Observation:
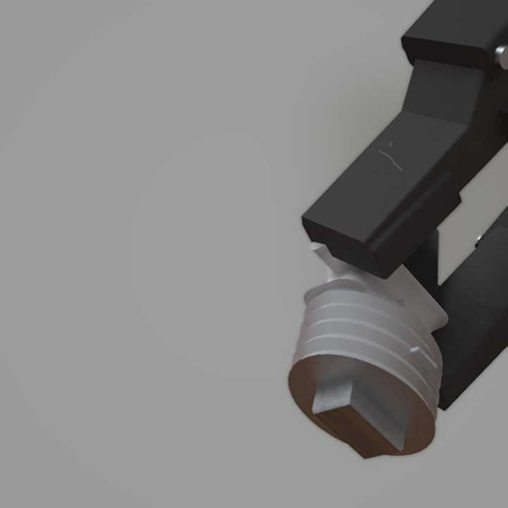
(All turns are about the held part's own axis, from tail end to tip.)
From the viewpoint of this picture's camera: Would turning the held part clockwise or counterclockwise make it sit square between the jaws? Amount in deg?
16° clockwise
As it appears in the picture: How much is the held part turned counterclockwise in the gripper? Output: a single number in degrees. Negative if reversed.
16
